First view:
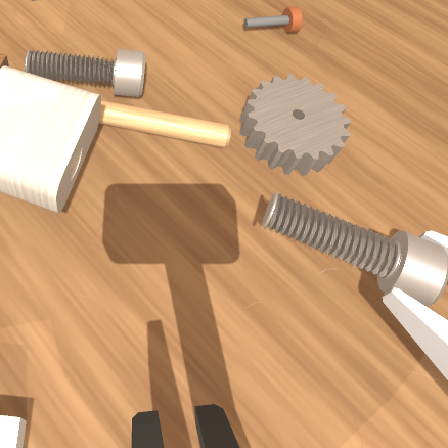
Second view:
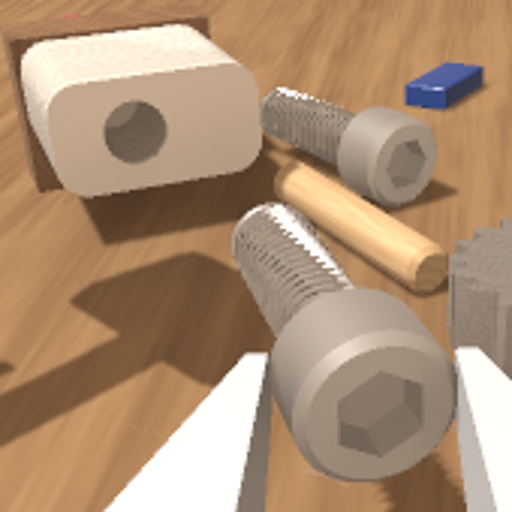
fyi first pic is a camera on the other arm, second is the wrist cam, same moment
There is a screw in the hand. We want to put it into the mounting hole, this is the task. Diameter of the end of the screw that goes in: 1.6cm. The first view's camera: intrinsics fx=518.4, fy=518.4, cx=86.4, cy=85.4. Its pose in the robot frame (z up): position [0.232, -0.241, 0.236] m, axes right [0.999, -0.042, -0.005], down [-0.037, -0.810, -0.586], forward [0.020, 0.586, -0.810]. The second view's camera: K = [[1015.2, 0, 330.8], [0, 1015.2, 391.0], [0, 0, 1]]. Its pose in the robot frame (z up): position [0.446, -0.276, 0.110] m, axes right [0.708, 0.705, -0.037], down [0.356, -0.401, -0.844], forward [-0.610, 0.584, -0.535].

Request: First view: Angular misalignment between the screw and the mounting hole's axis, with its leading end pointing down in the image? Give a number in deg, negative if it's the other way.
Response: -4

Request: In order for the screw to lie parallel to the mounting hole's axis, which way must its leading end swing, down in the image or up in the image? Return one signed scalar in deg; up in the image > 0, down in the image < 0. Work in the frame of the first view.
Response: -4

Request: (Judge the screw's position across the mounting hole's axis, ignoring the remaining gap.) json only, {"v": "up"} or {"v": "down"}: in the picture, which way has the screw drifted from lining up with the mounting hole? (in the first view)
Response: {"v": "up"}

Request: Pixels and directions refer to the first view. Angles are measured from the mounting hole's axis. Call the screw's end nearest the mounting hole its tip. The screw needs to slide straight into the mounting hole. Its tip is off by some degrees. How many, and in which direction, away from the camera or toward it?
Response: 2 degrees, away from the camera.

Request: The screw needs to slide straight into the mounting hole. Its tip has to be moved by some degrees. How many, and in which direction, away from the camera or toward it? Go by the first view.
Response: 2 degrees, toward the camera.

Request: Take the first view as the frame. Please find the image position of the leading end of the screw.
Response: (268, 209)

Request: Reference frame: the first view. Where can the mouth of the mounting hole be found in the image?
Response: (75, 163)

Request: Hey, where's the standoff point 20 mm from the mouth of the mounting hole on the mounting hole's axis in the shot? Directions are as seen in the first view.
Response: (118, 177)

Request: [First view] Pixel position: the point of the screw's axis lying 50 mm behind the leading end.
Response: (396, 262)

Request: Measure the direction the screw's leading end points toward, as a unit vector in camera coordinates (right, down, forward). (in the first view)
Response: [-0.90, -0.35, 0.26]

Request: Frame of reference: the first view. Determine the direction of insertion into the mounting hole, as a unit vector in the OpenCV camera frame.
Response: [-0.93, -0.28, 0.21]

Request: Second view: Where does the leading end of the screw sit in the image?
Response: (270, 240)

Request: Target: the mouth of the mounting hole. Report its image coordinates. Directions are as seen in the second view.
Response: (136, 133)

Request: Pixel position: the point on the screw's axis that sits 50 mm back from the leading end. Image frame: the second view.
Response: (350, 367)

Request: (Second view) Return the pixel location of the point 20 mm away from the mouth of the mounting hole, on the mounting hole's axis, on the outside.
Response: (154, 156)

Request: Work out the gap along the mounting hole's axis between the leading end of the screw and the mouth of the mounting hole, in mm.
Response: 83.2 mm

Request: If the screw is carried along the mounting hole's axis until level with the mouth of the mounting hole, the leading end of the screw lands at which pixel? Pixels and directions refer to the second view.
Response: (164, 120)

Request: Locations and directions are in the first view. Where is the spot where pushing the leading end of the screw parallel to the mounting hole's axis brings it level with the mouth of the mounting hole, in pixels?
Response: (81, 147)

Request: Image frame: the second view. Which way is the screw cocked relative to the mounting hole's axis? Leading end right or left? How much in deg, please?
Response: right, 5 degrees

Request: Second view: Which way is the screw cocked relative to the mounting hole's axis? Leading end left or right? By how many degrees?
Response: right, 5 degrees
